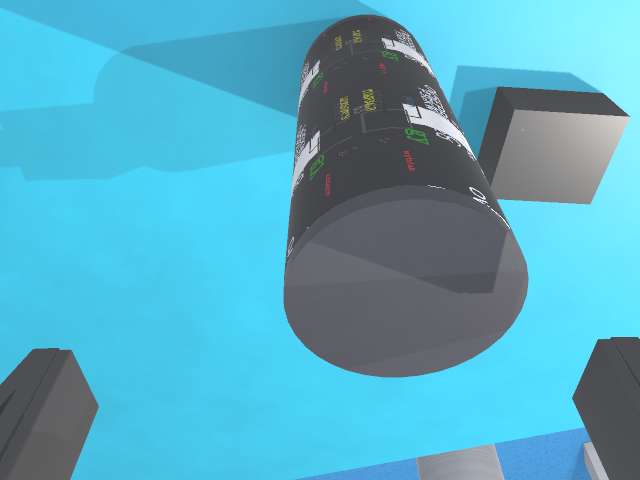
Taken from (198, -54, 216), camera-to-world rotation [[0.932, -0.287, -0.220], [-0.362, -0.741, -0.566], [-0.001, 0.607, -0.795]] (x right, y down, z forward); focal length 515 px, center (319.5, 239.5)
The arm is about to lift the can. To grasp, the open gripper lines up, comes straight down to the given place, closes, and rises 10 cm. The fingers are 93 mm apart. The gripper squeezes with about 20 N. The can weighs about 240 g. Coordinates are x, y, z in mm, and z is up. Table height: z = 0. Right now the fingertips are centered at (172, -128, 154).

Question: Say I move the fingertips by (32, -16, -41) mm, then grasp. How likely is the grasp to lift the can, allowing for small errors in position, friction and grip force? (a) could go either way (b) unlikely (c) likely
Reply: a
